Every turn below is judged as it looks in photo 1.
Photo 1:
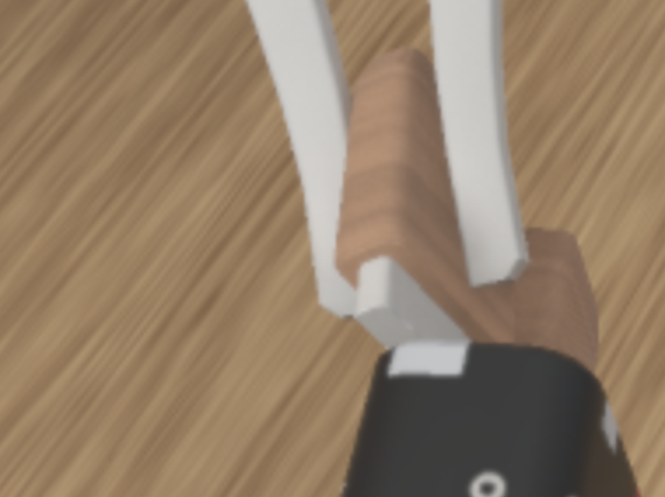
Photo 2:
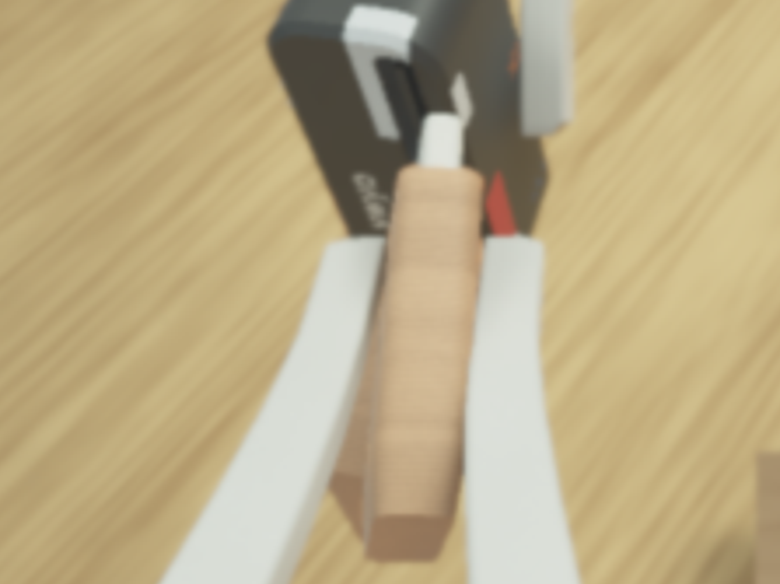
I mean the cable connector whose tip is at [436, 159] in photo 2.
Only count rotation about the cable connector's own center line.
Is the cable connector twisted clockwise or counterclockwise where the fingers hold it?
counterclockwise
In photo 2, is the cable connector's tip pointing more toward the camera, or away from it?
away
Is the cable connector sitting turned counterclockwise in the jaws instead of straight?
yes
